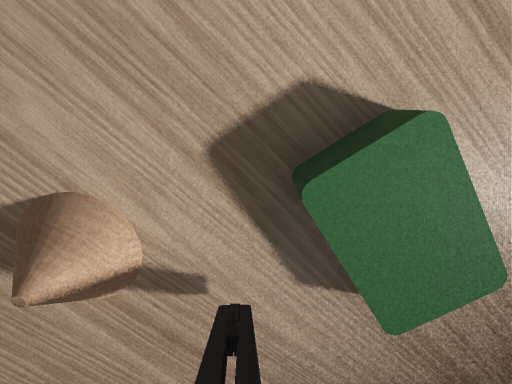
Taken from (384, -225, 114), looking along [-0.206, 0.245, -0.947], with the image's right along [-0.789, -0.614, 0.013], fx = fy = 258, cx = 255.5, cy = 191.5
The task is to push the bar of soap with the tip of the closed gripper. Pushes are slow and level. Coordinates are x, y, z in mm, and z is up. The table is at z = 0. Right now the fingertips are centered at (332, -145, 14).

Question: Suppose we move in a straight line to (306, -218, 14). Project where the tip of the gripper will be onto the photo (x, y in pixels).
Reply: (383, 234)

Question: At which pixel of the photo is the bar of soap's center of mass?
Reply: (394, 225)

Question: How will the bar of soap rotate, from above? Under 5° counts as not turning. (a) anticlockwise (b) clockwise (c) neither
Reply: c

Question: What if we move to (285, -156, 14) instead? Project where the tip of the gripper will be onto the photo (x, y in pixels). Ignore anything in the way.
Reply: (322, 342)

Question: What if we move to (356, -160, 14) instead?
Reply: (214, 264)
